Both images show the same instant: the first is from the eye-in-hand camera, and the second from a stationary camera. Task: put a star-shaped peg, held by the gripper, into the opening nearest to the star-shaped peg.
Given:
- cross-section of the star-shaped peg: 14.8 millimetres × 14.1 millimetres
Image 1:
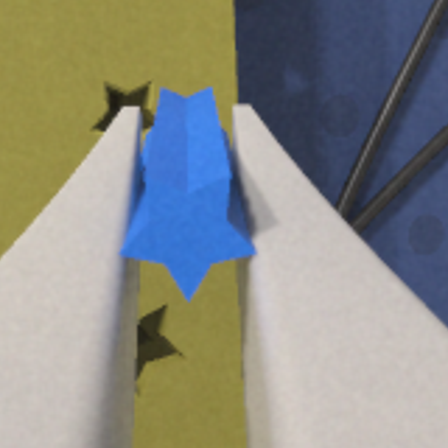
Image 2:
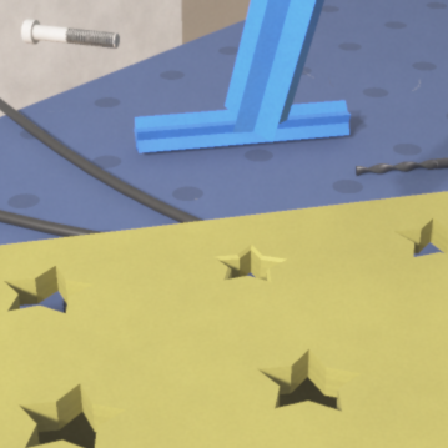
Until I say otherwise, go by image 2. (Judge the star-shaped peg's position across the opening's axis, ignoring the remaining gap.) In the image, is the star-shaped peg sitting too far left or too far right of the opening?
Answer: Right
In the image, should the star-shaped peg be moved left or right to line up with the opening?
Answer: Left
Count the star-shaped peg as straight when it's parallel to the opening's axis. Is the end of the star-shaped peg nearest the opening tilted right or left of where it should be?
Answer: left
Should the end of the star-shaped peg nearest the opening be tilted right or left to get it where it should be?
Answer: right
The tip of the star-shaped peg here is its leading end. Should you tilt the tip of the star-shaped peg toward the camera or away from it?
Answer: toward
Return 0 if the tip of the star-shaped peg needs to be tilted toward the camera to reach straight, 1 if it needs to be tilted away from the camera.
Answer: 0
